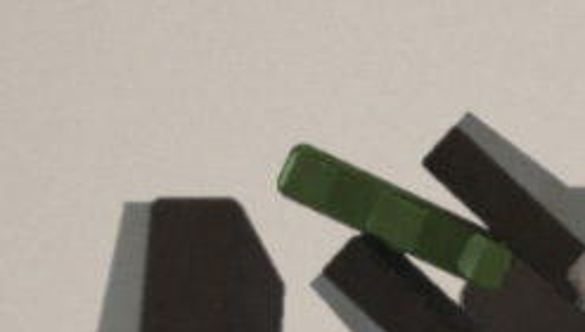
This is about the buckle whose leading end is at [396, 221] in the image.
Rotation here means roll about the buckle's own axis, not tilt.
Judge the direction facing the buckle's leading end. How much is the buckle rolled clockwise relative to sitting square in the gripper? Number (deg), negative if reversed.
-18

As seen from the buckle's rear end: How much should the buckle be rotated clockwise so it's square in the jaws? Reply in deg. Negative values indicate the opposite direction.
-18

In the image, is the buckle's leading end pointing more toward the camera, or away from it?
Toward
